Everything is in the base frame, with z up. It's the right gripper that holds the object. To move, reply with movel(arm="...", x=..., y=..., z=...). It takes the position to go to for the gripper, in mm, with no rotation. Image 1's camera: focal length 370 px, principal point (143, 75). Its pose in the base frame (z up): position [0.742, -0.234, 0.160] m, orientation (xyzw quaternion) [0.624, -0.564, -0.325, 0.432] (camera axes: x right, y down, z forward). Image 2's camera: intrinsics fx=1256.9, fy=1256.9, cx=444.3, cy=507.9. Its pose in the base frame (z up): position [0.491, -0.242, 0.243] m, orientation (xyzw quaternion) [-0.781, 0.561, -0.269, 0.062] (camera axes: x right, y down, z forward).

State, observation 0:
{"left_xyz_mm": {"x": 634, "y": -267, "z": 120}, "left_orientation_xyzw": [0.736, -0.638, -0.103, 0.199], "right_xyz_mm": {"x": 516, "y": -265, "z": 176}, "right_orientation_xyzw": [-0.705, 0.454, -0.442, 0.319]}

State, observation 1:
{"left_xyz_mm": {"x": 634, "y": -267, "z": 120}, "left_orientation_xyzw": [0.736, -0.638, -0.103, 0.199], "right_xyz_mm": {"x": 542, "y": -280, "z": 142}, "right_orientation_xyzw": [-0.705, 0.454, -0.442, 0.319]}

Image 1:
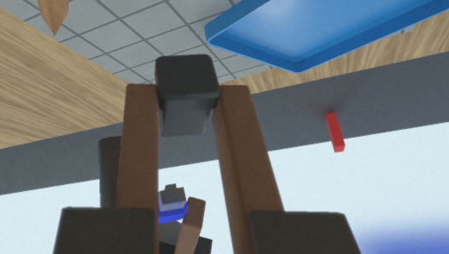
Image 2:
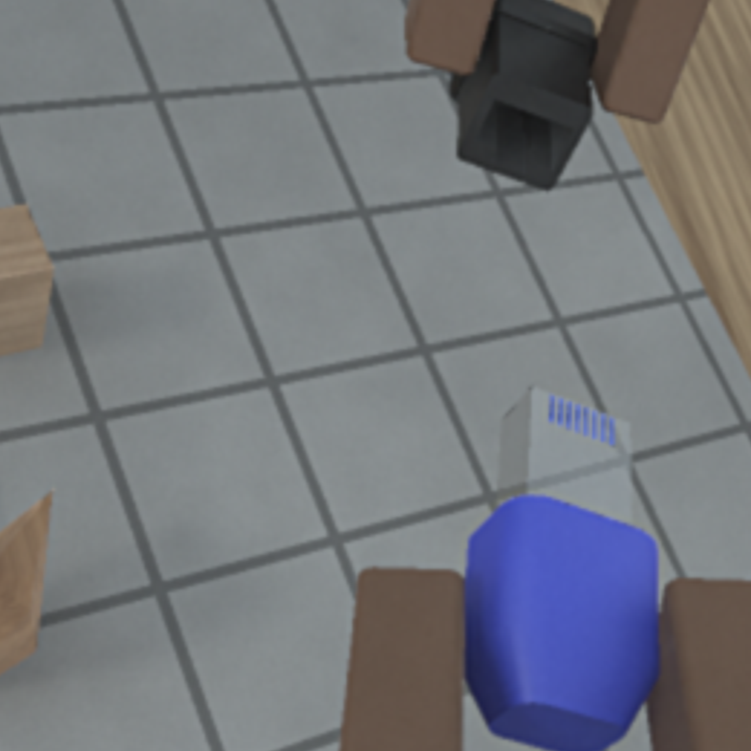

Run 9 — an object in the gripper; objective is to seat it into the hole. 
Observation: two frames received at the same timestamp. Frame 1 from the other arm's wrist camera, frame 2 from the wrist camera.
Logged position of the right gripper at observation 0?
{"x": 516, "y": -265, "z": 176}
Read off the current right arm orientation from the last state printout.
[-0.705, 0.454, -0.442, 0.319]
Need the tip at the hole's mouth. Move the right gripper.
movel(arm="right", x=598, y=-272, z=122)
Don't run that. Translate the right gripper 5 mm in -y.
movel(arm="right", x=542, y=-285, z=142)
